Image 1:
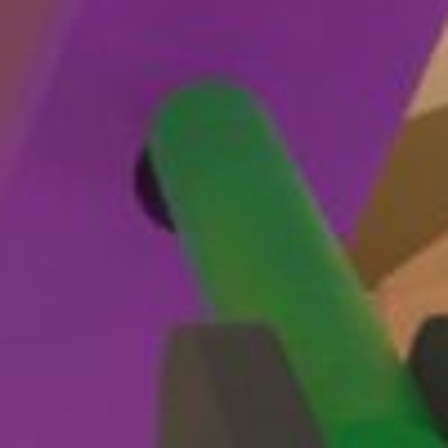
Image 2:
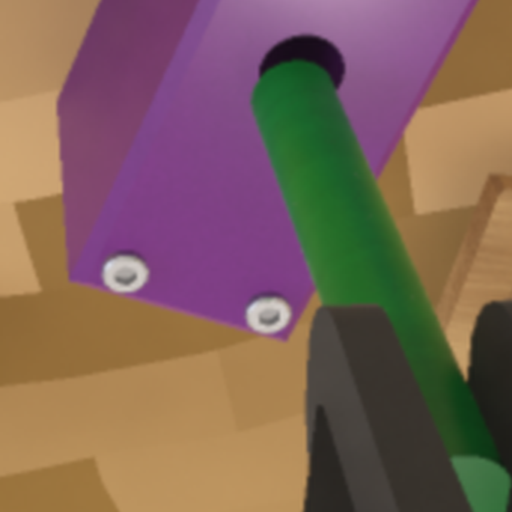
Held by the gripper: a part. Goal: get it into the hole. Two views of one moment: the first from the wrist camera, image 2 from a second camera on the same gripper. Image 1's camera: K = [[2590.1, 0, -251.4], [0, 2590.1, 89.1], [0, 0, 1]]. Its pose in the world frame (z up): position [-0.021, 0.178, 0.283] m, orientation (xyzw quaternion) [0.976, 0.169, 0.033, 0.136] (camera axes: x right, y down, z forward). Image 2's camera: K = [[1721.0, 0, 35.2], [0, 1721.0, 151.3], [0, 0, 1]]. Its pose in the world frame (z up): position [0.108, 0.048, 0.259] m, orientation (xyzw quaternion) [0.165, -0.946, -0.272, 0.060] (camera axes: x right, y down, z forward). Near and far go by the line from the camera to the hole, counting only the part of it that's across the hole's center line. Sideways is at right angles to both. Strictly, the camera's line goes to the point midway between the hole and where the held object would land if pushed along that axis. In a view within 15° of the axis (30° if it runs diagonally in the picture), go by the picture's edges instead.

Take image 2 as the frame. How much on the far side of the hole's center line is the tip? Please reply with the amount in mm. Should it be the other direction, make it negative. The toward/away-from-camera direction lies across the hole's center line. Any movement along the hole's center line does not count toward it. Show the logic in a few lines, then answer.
Image 2: tip at (292, 98), hole at (301, 72)
Image 1: tip at (210, 140), hole at (196, 176)
Let g be the gap along the axis, d the offset away from image 2's camera, and s the offset to the right in image 2
s ≈ -1.9 mm
In image 2 it looks 2.6 mm out along the axis: 0.52 g + 0.85 d + 0.01 s = 2.6
In image 1 it looks -2.0 mm out along the axis: 0.36 g - 0.91 d - 0.2 s = -2.0
Solving: g = 0.5 mm, d = 2.8 mm
Final answer: 2.8

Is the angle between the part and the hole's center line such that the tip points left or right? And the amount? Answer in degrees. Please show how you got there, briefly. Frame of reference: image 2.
Tip at (292, 98)
30 mm back along its center line: (351, 243)
If it were straight, that would be at (335, 244)
The difference has a component of 15.0 px right
At about 9.68 px/mm, that's 15.0 / 9.68 = 1.5 mm
Its back end leans asin(1.5 / 30) = 3° that way, so its tip points left
Final answer: Left, 3°

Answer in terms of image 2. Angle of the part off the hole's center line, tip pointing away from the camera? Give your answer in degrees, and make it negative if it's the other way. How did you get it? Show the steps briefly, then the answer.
Tip at (292, 98)
30 mm back along its center line: (351, 243)
If it were straight, that would be at (335, 244)
The difference has a component of 4.2 px away from the camera
At about 7.67 px/mm, that's 4.2 / 7.67 = 0.5 mm
Its back end leans asin(0.5 / 30) = 1° that way, so its tip points toward the camera
Final answer: -1
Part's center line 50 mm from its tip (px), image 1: (317, 376)
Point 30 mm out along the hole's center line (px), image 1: (275, 308)
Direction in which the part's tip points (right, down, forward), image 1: [0.04, -0.28, 0.96]
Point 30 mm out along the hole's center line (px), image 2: (346, 216)
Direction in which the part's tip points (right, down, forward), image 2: [-0.08, -0.53, 0.84]
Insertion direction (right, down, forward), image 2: [-0.02, -0.53, 0.84]
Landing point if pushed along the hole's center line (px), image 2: (291, 96)
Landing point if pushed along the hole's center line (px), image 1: (209, 138)
